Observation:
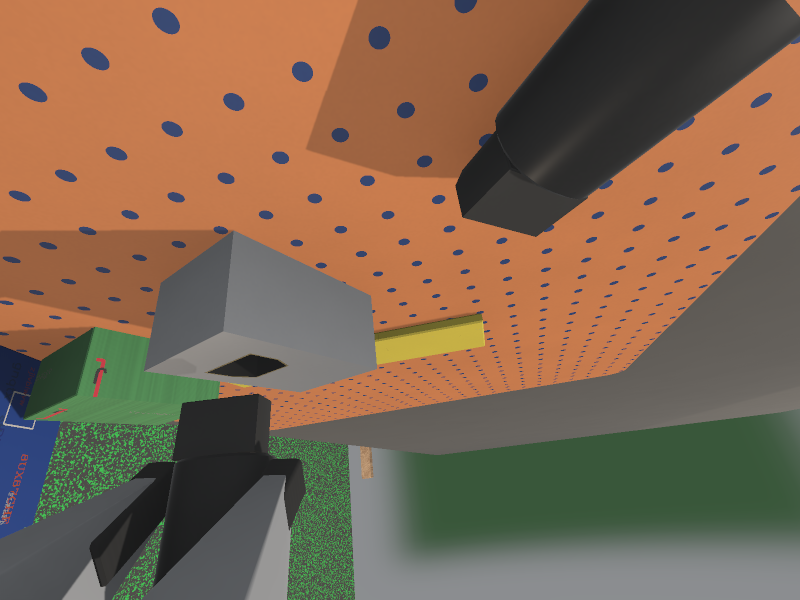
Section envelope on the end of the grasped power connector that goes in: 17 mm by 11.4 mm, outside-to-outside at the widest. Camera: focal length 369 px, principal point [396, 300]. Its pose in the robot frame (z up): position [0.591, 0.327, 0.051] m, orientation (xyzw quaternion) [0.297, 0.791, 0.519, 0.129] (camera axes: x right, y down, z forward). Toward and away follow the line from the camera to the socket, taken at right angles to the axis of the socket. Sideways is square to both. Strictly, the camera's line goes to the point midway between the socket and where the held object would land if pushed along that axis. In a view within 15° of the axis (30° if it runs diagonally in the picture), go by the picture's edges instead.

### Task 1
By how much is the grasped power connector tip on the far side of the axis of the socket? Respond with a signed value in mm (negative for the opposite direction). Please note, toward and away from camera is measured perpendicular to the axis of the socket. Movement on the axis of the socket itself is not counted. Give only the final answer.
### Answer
-2.2
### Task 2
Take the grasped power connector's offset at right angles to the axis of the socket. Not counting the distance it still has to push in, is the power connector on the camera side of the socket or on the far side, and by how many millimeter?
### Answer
On the camera side, 2.2 mm.
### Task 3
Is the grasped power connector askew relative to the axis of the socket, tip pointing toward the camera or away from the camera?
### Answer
away
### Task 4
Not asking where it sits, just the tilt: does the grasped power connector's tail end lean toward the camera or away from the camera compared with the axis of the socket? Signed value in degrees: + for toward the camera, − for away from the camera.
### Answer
2
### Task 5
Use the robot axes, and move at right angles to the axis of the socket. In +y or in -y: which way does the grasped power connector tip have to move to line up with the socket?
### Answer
+y
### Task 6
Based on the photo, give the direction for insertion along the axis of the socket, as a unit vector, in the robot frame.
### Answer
[0.00, 0.00, -1.00]
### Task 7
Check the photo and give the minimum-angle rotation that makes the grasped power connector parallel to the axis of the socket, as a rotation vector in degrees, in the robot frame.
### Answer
[-3, 1, 0]
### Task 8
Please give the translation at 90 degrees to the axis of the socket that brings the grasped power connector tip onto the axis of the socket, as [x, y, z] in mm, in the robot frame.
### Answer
[0.2, 3.9, 0.0]
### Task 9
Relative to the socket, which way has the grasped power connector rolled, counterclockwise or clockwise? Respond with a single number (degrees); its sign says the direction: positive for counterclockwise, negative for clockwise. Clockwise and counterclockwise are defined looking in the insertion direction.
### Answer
-31
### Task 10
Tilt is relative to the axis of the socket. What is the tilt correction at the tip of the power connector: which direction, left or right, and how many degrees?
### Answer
Left, 2°
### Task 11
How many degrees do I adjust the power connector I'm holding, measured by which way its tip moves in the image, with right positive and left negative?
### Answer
-2°
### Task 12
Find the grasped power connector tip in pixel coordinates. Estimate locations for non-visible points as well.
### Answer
[233, 403]
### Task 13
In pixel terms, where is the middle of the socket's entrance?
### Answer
[250, 367]
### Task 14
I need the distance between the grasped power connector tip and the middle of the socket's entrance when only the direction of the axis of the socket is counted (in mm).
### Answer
9.1
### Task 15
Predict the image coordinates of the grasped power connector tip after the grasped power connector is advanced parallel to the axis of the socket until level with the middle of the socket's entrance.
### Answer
[236, 365]
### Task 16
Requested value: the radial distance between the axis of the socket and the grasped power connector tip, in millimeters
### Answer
3.9
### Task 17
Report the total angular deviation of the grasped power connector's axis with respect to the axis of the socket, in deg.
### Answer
3
